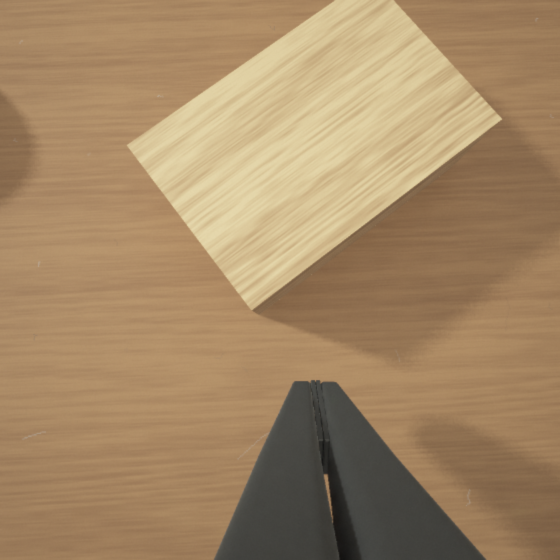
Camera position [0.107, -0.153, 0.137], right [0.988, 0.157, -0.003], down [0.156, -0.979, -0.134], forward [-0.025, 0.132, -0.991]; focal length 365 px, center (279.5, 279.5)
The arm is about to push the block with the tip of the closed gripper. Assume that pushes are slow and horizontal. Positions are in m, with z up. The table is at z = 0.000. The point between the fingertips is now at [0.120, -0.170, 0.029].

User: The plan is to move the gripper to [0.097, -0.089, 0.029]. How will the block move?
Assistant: It slides, and turns clockwise by about 35° (seen from above).
